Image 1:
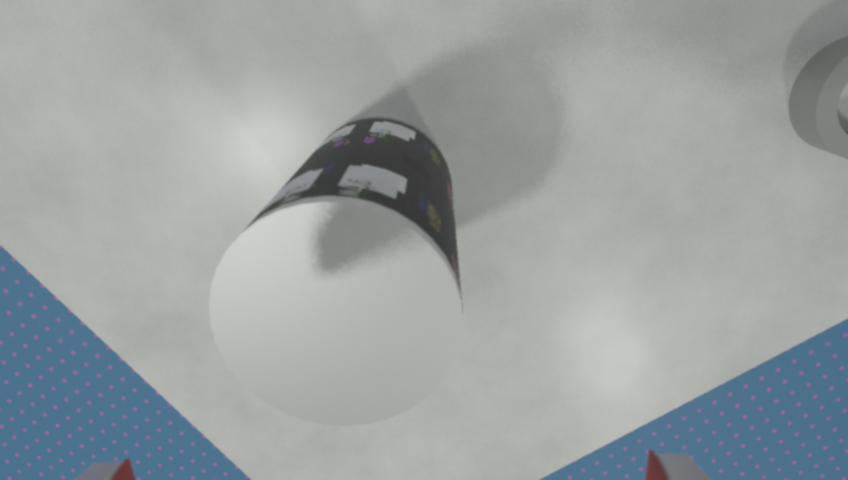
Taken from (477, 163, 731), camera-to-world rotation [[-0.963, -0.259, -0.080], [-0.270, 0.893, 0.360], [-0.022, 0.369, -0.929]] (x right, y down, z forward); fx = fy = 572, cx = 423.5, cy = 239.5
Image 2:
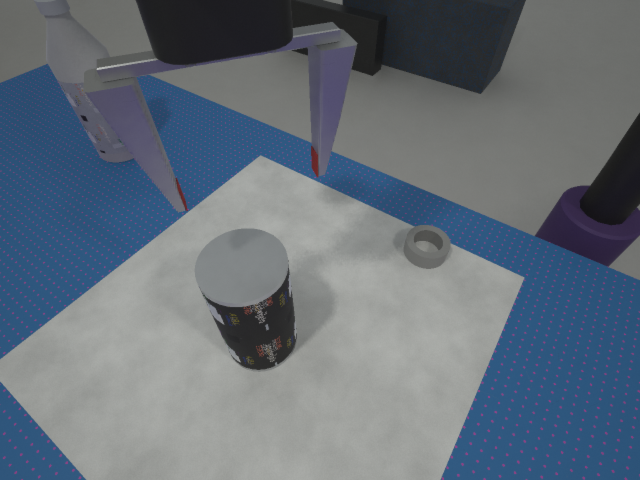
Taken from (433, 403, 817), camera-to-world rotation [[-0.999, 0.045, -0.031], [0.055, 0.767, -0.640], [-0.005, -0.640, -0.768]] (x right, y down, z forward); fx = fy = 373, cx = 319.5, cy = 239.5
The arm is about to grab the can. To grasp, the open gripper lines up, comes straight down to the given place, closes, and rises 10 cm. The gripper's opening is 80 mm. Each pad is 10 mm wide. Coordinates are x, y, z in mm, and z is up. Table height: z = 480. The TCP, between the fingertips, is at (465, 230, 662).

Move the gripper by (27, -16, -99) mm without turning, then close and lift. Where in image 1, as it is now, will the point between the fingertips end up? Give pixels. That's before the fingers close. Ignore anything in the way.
(341, 175)

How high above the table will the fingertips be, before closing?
83 mm

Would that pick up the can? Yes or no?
No

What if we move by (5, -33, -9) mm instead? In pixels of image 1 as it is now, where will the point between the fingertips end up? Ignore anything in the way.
(415, 262)

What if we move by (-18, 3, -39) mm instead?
(473, 377)
